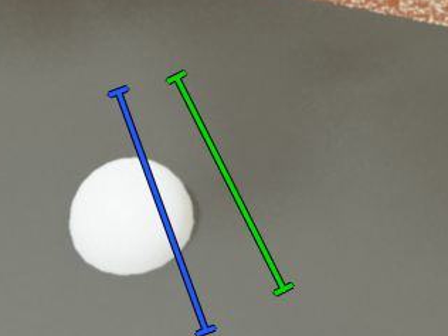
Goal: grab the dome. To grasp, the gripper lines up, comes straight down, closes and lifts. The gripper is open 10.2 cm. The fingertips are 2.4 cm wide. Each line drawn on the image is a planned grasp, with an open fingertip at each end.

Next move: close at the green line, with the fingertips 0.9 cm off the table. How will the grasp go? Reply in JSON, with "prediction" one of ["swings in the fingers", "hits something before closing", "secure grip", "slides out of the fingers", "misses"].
{"prediction": "misses"}
